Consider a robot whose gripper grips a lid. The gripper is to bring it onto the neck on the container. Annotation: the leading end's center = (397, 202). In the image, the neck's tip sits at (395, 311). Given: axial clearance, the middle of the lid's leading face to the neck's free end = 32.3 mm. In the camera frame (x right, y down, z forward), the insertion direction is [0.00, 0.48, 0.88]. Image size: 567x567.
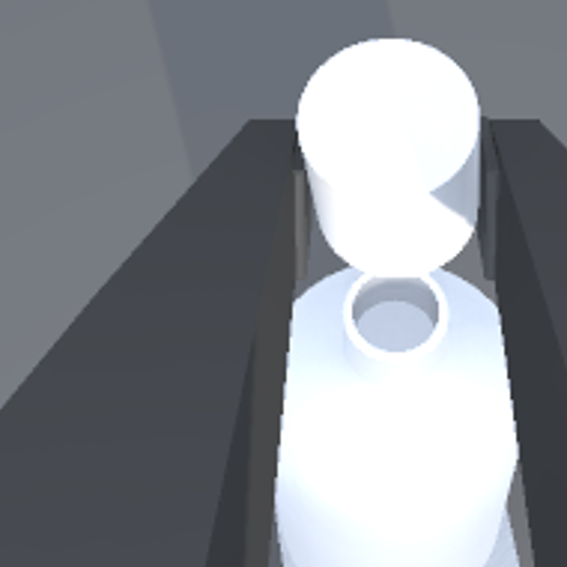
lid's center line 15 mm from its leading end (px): (391, 146)
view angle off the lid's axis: 24 deg
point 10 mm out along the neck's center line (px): (396, 281)
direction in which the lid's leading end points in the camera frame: [0.06, 0.44, 0.90]
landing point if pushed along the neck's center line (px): (395, 308)
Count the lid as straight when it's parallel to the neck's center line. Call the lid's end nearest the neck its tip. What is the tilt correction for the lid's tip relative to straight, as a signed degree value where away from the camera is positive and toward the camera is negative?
-3°
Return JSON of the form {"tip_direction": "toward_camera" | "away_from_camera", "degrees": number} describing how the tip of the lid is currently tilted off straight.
{"tip_direction": "away_from_camera", "degrees": 3}
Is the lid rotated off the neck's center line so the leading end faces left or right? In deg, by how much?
3 deg right
